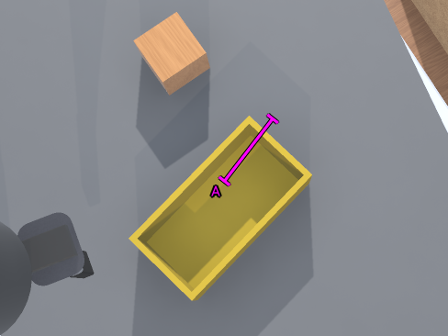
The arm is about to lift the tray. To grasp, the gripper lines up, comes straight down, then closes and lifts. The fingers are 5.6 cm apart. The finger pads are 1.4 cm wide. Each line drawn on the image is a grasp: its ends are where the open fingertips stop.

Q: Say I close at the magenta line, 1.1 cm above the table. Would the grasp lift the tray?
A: Yes
